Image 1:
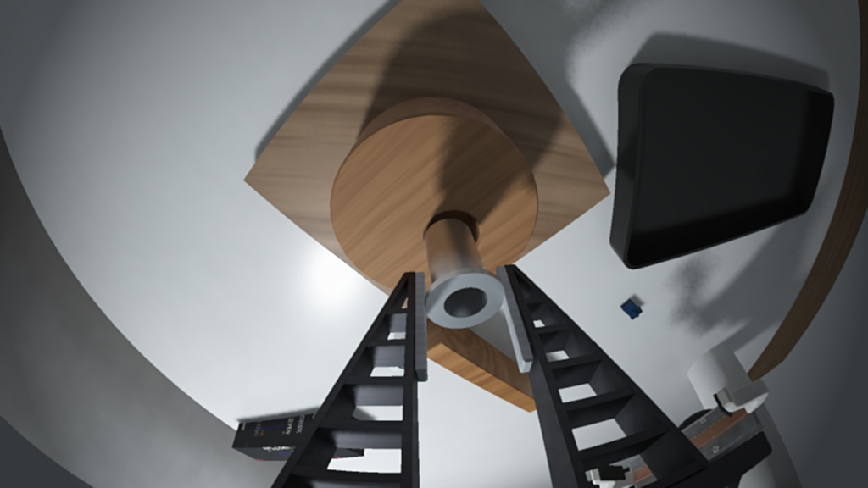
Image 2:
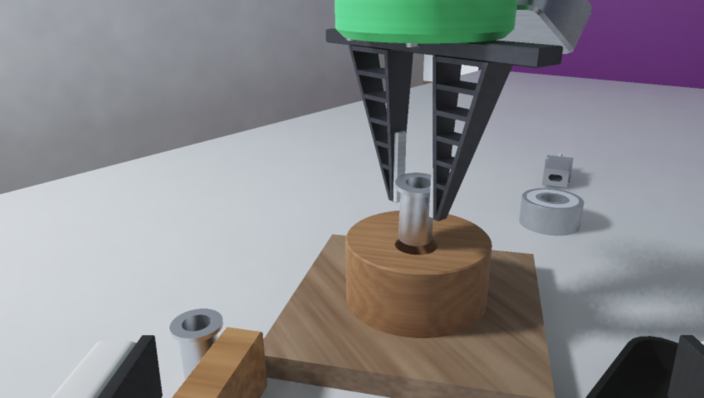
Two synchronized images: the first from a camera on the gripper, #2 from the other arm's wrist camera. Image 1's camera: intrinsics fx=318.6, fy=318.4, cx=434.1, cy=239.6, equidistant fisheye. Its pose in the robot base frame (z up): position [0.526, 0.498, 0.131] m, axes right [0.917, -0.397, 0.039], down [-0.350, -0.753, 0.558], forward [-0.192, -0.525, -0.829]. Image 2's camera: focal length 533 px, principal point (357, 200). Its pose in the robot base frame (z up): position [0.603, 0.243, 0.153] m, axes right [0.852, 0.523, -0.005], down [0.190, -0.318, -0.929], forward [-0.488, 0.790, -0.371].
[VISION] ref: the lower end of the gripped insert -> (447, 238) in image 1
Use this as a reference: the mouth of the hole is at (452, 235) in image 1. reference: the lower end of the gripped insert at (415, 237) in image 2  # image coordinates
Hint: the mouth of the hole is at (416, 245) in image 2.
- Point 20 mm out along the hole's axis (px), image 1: (459, 274)
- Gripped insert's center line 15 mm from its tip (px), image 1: (456, 270)
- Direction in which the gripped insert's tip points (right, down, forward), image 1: [-0.13, -0.59, 0.80]
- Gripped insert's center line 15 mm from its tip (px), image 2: (417, 208)
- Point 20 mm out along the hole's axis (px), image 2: (417, 204)
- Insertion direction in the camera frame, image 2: [0.01, 0.93, 0.37]
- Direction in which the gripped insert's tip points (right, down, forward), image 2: [-0.01, 0.88, 0.47]
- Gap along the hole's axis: 3.0 mm
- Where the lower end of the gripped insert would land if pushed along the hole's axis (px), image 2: (414, 243)
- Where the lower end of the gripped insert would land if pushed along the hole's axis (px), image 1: (447, 233)
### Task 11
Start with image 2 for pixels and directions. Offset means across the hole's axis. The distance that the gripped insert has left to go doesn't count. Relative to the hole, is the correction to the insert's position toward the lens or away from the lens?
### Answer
Toward the lens
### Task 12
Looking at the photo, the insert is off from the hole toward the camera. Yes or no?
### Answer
No
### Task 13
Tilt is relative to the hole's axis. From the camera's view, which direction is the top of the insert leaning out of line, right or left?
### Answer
Right
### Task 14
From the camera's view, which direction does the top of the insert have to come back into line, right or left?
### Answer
Left
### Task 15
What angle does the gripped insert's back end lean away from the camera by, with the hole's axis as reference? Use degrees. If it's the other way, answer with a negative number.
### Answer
-6
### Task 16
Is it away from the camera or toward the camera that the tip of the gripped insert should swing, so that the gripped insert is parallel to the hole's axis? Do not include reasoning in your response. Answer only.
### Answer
Toward
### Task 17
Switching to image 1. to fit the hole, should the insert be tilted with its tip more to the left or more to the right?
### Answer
right
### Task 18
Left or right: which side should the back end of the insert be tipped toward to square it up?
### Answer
Left
